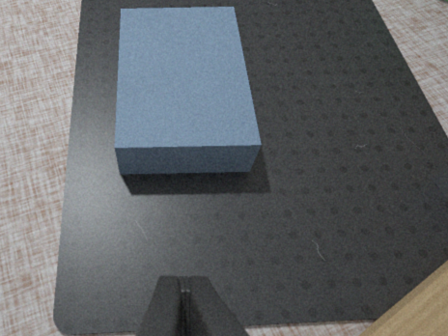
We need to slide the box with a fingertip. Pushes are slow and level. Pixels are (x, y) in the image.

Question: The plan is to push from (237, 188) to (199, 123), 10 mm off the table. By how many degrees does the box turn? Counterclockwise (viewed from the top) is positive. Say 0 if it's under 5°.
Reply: 0
